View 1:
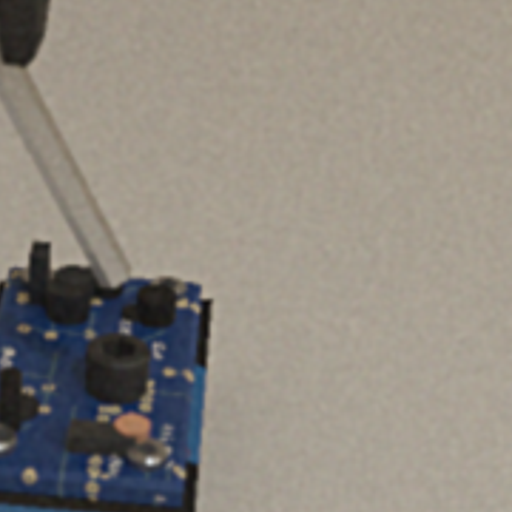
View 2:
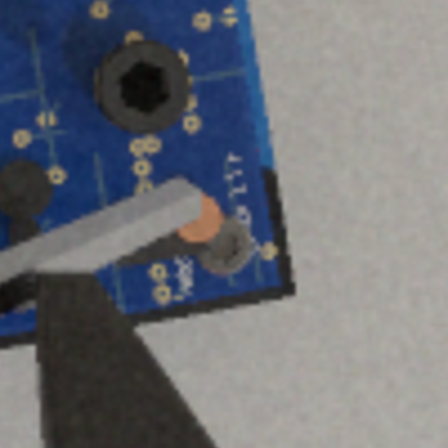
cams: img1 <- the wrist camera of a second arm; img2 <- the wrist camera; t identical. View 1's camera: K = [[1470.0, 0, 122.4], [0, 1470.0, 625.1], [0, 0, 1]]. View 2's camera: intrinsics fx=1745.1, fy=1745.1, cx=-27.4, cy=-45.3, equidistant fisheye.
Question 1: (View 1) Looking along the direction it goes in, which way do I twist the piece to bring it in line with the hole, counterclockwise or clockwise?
Twist it 9° counterclockwise.

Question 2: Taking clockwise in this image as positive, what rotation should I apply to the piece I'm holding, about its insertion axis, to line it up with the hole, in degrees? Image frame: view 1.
-9°

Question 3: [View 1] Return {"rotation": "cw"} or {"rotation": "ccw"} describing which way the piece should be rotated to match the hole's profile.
{"rotation": "ccw"}

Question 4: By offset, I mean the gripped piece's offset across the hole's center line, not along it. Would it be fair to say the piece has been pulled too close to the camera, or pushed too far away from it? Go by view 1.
pulled

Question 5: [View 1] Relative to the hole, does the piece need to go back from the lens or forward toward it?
Back from the lens, 10.1 mm.

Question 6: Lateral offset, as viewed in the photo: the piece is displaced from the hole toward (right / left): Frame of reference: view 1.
Left

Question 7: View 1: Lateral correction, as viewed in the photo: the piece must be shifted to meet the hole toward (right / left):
Right

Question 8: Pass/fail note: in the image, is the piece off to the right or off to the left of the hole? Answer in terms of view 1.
Off to the left

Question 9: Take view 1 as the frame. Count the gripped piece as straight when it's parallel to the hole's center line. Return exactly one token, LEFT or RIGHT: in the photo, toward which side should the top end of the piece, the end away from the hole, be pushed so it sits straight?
RIGHT

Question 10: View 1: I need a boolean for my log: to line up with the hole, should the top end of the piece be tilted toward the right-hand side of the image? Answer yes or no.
yes
